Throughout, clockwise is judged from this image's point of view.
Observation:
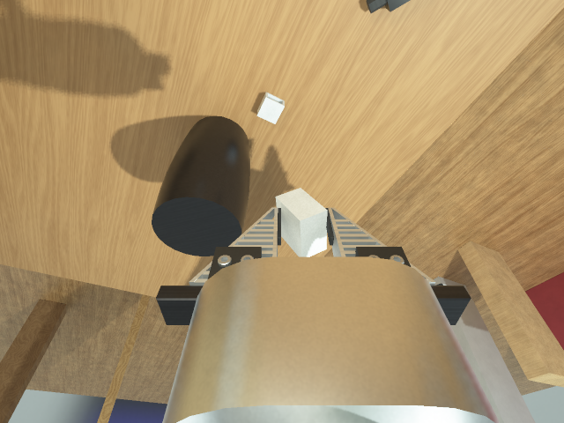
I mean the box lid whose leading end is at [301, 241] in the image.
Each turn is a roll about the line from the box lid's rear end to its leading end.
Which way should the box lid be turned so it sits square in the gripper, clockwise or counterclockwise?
Clockwise
